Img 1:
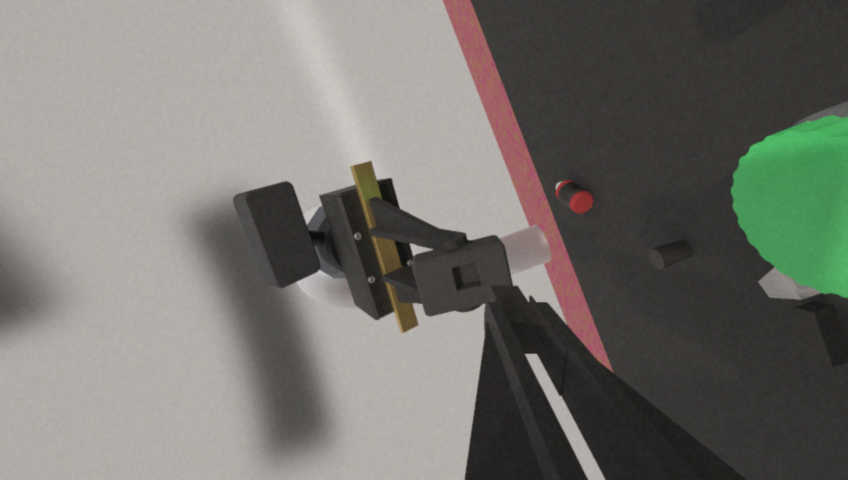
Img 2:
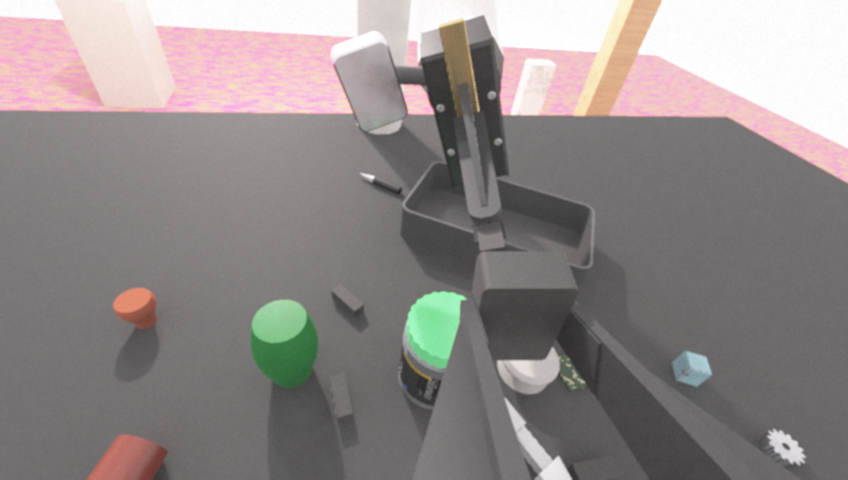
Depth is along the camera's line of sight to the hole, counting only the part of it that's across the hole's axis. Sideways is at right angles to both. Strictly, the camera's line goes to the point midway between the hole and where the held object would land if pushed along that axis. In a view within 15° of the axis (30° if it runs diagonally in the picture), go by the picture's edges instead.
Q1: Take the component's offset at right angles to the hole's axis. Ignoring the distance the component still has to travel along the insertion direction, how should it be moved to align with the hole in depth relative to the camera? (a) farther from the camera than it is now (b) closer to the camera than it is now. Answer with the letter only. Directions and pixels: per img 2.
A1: b

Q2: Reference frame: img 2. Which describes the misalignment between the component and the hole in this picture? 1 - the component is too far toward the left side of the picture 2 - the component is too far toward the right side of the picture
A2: 1

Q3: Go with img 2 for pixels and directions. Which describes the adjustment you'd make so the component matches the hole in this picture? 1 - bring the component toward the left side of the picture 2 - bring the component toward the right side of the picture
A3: 2

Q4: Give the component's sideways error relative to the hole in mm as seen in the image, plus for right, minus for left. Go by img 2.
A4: -1 mm
